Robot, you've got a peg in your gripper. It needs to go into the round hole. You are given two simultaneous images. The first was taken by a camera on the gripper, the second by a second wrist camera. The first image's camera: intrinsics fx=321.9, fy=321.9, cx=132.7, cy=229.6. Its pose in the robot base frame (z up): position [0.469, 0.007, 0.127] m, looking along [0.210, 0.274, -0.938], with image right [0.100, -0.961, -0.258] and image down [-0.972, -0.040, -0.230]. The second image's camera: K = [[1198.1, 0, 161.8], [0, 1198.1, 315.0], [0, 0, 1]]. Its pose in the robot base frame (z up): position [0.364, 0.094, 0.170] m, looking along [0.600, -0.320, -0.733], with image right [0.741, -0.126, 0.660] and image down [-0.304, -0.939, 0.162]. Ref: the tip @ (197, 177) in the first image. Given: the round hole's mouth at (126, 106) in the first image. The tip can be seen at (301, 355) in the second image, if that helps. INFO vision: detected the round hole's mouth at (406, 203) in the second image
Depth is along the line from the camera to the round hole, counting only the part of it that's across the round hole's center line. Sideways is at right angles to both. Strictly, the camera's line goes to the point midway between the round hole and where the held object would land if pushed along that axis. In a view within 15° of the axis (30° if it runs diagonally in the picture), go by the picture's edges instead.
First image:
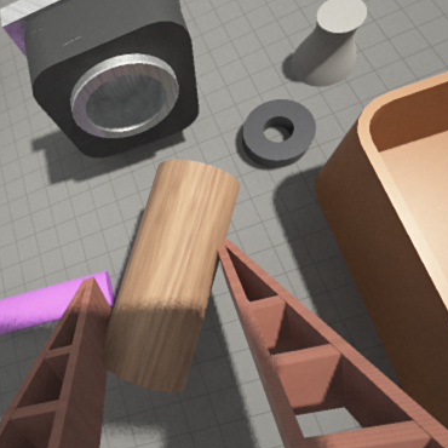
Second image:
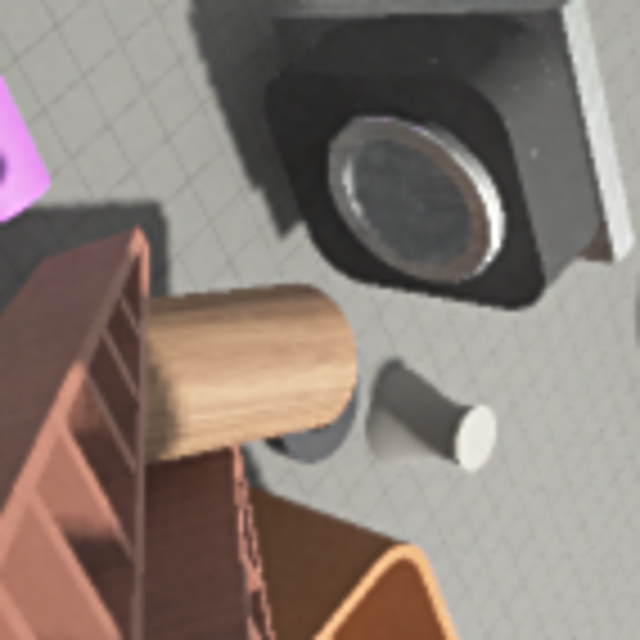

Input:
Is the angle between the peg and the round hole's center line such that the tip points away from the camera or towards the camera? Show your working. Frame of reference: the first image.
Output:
If it were straight, the peg would be seen about 68° from end-on
It's seen about 71° from end-on
Its tail end leans 71 - 68 = 3° away from the camera, so its tip points towards the camera
Answer: Towards

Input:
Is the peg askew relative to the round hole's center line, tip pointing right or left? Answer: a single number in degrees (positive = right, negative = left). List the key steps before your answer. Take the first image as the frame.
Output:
Tip at (197, 177)
50 mm back along its center line: (151, 335)
If it were straight, that would be at (250, 343)
The difference has a component of 94.2 px left
At about 3.58 px/mm, that's 94.2 / 3.58 = 26.3 mm
Its tail end leans asin(26.3 / 50) = 32° that way, so its tip points right
Answer: 32

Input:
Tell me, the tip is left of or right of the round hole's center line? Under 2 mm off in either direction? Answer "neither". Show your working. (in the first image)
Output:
Tip at (197, 177), round hole at (126, 106)
Gap along the axis ≈ 27.7 mm
Pushed straight in, it lands at (174, 105)
Its miss has a component of 46.8 px right
Scale that way ≈ 3.08 px/mm
Offset = 46.8 / 3.08 = 15.2 mm
Answer: Right

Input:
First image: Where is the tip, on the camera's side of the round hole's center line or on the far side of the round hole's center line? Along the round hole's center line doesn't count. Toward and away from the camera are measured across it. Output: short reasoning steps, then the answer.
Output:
The first image: tip at (197, 177), round hole at (126, 106)
The second image: tip at (301, 355), round hole at (406, 203)
Let g be the gap along the axis, d the offset away from the first image's camera, and s the offset to the right in the first image
s ≈ 15.2 mm
In the first image it looks 26.1 mm out along the axis: 0.79 g + 0.61 d - 0.05 s = 26.1
In the second image it looks 6.1 mm across the axis (down is positive): -0.66 d + 0.75 s = 6.1
Solving: g = 27.8 mm, d = 8.0 mm
Answer: Far side
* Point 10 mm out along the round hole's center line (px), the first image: (133, 132)
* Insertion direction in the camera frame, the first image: [-0.22, -0.93, 0.29]
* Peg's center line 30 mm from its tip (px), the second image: (172, 375)
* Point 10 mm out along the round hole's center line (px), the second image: (373, 235)
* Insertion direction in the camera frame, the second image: [0.66, -0.60, 0.46]
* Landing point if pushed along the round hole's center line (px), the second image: (389, 265)

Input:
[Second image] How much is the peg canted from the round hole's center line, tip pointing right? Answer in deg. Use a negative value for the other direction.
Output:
25
